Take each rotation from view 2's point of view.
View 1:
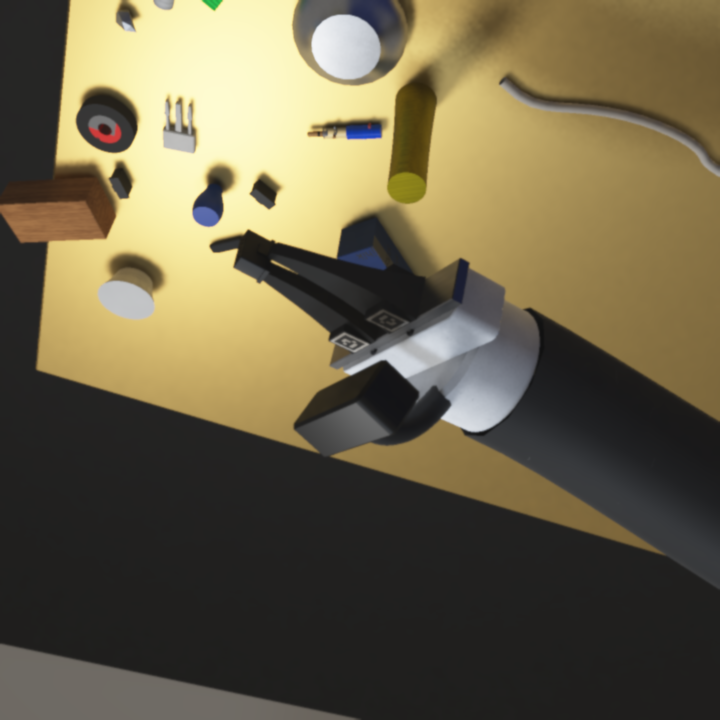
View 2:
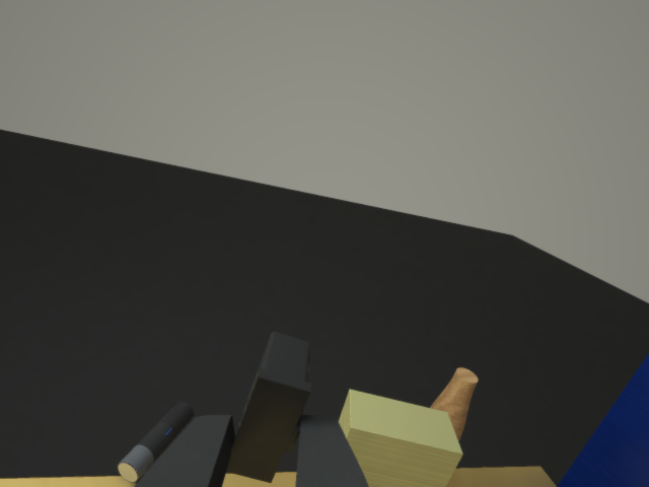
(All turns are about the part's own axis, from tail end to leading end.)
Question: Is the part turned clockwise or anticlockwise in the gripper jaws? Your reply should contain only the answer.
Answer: clockwise
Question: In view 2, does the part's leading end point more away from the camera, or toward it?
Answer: away
